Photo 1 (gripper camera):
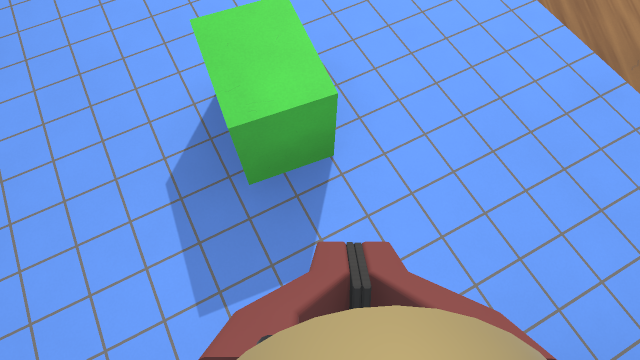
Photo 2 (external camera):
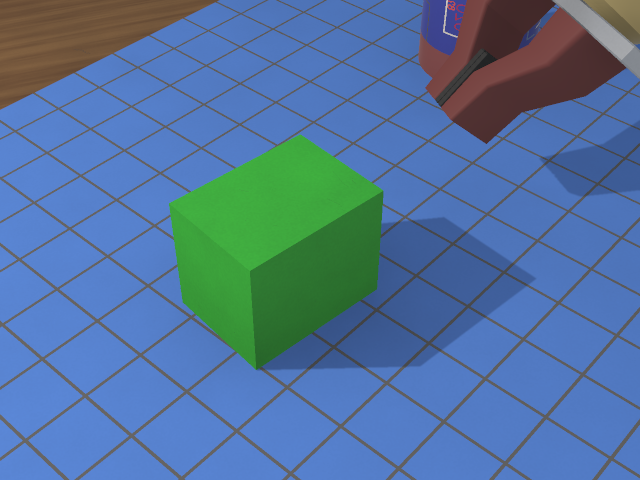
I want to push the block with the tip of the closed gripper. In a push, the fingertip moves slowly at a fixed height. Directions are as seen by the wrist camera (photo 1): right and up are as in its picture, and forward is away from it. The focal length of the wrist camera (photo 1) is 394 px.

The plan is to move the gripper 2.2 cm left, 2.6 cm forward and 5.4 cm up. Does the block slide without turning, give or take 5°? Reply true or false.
true

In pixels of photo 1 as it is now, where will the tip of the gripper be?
(287, 110)
